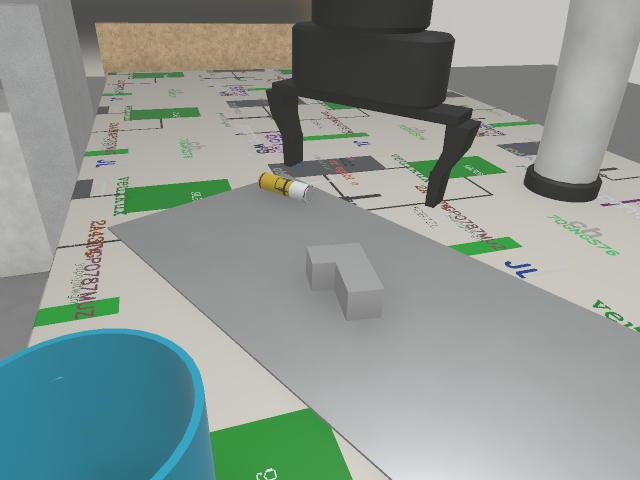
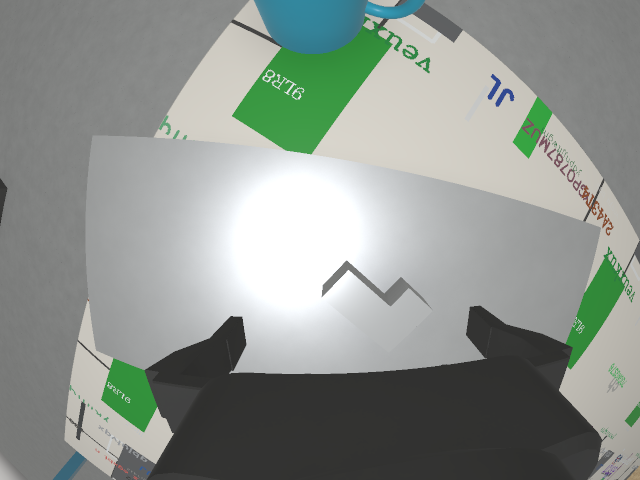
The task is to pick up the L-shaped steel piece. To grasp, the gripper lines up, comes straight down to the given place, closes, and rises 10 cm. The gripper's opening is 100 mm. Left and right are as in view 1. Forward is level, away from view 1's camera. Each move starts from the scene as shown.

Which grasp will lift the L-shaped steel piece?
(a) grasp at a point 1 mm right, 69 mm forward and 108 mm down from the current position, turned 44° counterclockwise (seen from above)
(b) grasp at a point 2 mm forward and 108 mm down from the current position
(a)

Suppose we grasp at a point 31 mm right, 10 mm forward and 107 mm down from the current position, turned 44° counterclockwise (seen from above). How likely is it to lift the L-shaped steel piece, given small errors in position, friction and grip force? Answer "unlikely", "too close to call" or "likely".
too close to call

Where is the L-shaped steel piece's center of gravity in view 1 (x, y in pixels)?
(345, 276)

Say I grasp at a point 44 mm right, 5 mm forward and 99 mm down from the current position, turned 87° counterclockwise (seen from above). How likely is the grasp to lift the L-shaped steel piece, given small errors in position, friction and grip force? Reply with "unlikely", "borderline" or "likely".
unlikely

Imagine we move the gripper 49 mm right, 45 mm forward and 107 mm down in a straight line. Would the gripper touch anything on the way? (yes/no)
yes

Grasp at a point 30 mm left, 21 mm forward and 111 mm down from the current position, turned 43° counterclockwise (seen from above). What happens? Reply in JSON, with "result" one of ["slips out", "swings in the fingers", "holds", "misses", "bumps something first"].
{"result": "bumps something first"}

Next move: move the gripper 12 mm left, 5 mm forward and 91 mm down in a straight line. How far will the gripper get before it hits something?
All the way

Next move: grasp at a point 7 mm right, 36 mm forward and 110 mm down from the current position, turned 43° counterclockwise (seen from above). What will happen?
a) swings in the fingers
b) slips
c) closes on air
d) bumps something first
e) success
e

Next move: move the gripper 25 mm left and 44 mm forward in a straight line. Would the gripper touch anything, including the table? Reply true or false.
false

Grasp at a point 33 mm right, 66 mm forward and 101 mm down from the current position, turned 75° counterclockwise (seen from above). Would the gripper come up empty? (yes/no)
yes

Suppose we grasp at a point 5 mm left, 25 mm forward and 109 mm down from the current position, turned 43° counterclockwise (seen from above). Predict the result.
It's held firmly, and lifts cleanly.

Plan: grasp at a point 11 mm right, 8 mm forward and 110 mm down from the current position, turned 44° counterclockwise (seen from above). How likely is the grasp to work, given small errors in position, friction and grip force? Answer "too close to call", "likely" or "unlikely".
likely

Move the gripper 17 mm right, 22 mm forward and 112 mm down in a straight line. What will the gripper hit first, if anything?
The L-shaped steel piece
